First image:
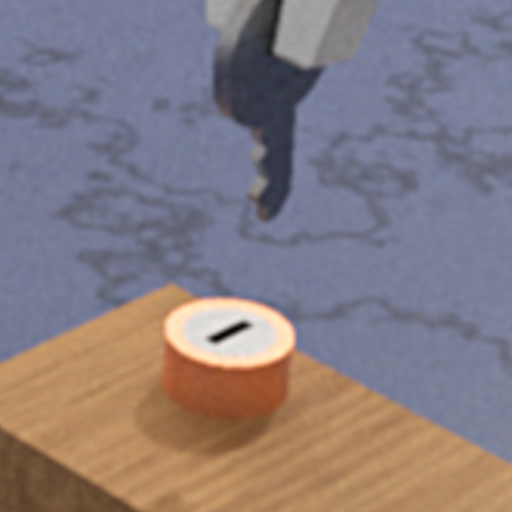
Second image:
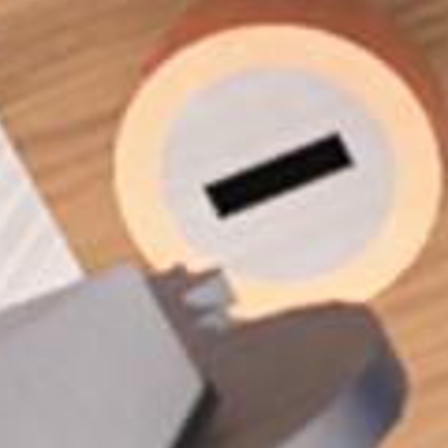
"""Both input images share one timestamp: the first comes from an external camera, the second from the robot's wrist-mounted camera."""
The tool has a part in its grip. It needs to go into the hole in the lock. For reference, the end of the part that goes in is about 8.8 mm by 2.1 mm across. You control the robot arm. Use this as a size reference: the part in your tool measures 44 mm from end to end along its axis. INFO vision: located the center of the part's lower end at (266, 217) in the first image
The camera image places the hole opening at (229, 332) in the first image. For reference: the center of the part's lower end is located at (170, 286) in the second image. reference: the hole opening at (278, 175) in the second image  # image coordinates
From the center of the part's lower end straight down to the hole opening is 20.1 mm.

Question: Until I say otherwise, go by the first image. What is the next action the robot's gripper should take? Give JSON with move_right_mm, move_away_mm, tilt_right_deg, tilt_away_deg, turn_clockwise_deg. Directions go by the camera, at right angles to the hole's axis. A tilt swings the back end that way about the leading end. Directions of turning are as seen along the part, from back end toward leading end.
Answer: {"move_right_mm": -4.1, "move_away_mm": -1.1, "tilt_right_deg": 2, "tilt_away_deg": 8, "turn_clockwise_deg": 1}
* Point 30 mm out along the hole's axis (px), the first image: (244, 160)
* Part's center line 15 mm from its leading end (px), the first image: (271, 136)
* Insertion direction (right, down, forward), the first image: [-0.07, 0.93, 0.35]
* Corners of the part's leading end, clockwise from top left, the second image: (140, 280), (183, 260), (200, 291), (157, 312)
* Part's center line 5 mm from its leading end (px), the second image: (167, 311)
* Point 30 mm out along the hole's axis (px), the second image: (228, 371)
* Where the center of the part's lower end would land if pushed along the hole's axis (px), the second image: (209, 162)
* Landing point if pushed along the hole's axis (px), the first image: (256, 331)
